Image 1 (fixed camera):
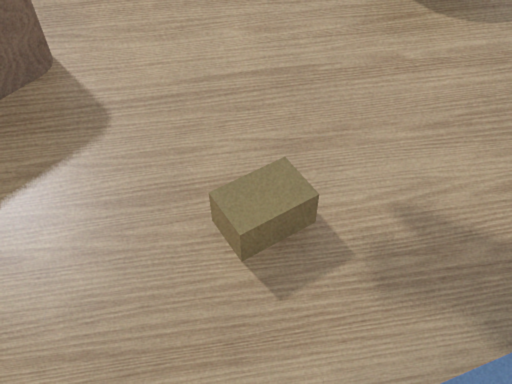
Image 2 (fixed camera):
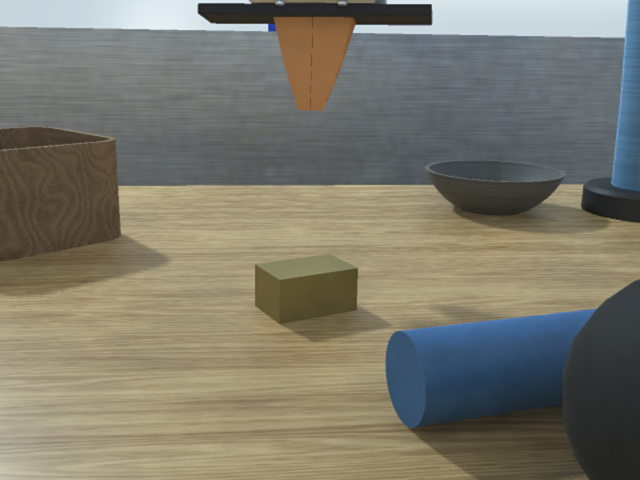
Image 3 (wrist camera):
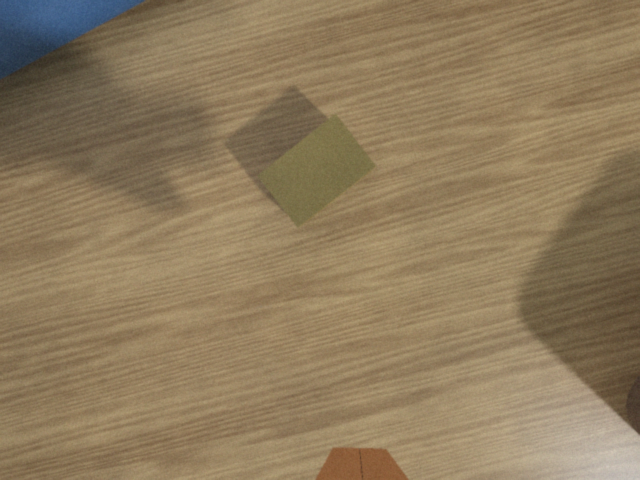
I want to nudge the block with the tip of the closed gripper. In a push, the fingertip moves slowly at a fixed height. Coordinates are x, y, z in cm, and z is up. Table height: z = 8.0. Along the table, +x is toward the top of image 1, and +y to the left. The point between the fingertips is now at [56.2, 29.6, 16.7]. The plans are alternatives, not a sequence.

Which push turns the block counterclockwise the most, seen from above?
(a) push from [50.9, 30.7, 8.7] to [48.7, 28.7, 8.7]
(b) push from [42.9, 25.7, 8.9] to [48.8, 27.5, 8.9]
(b)

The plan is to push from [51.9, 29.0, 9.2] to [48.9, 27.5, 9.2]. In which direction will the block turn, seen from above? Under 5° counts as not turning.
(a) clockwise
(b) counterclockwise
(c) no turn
a

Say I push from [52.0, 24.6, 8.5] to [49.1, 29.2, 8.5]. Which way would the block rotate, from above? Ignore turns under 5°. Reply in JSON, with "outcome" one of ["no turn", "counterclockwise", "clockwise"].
{"outcome": "counterclockwise"}

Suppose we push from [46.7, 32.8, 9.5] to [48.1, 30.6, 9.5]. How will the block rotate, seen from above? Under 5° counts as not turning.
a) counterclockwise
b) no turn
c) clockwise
c

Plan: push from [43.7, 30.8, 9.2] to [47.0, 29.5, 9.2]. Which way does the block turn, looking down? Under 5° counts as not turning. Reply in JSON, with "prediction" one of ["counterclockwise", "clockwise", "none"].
{"prediction": "none"}

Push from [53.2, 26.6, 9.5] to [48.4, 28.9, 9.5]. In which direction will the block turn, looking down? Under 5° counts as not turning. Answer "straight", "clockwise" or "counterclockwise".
straight
